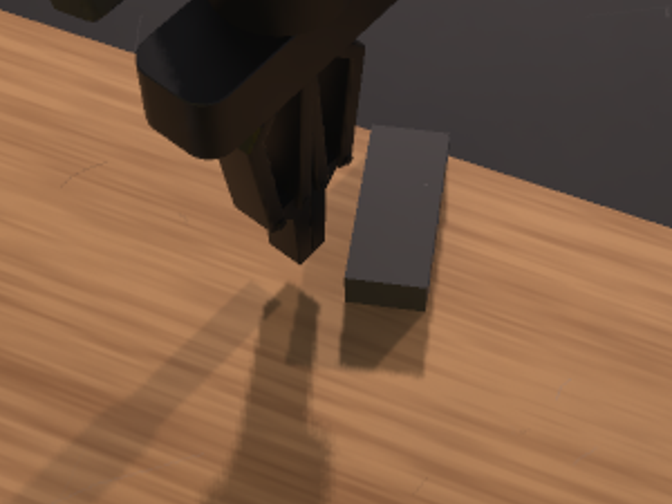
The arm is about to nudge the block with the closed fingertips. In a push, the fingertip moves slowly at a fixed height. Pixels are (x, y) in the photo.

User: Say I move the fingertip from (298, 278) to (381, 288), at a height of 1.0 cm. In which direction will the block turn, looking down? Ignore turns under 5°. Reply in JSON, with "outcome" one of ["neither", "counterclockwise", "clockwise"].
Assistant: {"outcome": "counterclockwise"}
